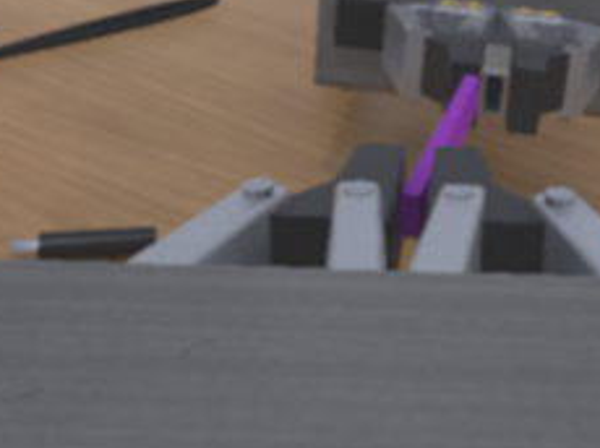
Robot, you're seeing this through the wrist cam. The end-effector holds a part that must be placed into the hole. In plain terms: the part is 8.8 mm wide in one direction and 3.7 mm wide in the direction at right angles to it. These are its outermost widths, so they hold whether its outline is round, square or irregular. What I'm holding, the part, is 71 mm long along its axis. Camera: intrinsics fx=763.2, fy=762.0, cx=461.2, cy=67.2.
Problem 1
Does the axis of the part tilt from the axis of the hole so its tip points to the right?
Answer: Yes
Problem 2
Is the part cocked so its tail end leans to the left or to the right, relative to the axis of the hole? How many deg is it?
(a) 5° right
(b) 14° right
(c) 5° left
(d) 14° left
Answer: c
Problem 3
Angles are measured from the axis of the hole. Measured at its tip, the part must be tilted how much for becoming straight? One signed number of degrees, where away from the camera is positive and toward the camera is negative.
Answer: +2°
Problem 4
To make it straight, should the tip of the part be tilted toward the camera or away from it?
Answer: The tip should be tilted 2° away from the camera.
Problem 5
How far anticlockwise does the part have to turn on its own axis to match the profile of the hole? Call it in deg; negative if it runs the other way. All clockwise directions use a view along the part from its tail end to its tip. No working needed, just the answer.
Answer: -5
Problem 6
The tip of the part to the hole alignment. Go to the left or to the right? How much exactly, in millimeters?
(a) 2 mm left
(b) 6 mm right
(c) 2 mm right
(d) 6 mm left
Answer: b
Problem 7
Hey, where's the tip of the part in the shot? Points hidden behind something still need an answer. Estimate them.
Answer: (471, 91)
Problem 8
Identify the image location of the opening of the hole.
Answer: (493, 94)
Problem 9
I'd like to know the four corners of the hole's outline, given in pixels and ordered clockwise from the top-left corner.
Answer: (486, 75), (504, 77), (500, 112), (482, 110)
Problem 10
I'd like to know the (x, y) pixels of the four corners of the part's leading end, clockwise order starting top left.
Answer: (465, 75), (478, 76), (477, 108), (464, 106)
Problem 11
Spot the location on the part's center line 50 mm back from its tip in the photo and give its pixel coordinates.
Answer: (434, 168)
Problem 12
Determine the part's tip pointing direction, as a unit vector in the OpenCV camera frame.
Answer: [0.16, -0.28, 0.94]
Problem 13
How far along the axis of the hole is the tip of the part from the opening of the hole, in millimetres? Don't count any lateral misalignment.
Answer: 0 mm
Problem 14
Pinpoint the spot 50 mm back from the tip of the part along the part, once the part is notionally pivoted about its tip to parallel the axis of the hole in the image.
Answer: (456, 165)
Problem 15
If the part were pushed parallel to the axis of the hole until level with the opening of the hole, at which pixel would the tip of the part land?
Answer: (471, 91)
